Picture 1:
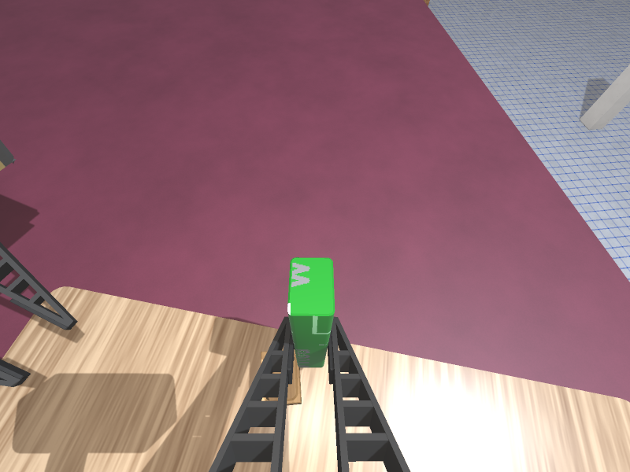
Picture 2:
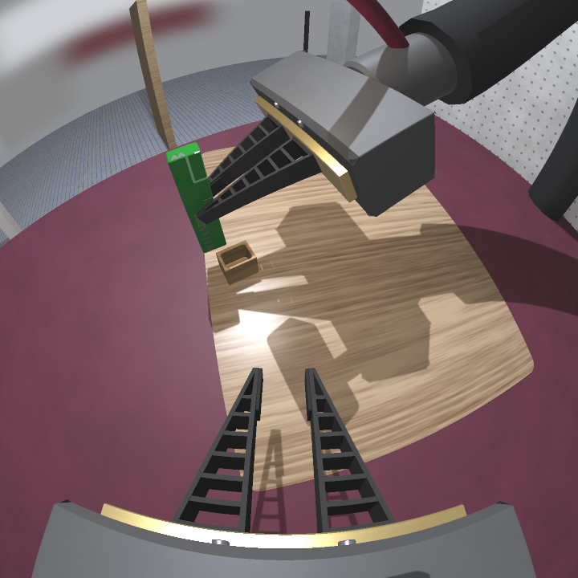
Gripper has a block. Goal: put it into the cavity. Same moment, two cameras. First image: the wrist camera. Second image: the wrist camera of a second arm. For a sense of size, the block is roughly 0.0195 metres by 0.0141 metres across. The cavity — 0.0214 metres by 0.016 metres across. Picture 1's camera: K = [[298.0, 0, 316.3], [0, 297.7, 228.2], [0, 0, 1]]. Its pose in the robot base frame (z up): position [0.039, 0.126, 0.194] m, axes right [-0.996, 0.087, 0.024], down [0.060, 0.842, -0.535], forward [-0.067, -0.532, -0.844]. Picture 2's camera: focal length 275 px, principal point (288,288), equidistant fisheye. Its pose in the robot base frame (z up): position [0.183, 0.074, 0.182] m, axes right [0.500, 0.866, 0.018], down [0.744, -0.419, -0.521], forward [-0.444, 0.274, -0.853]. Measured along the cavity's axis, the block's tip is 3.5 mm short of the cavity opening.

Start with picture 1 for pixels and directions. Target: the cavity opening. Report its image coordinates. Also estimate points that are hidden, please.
(280,376)

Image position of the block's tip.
(310,348)

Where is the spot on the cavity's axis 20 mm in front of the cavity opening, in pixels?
(276,371)

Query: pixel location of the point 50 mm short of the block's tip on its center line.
(311,319)

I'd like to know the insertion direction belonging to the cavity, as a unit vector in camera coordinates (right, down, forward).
[-0.02, 0.54, 0.84]

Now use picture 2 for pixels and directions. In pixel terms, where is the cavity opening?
(235,254)

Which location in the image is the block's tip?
(213,243)

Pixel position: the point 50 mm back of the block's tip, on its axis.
(196,195)

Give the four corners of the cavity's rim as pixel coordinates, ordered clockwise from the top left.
(219,253), (244,242), (252,256), (226,267)

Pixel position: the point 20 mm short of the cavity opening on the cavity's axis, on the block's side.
(231,237)

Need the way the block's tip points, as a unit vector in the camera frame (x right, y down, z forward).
[0.01, 0.50, 0.86]

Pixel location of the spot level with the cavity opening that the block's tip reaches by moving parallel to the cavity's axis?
(213,246)

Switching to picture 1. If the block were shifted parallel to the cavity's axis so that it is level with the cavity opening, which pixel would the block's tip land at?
(310,349)

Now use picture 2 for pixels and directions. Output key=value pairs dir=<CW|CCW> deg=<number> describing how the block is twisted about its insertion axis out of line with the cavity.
dir=CW deg=5

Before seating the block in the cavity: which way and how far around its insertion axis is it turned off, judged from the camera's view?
clockwise 5°

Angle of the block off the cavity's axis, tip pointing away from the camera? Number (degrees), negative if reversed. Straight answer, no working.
1

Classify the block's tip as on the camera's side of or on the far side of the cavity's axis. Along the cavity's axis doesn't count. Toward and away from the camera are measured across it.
Far side

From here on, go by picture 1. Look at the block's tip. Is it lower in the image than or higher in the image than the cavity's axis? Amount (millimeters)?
Higher, 13 mm

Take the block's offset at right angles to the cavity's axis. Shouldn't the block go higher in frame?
No
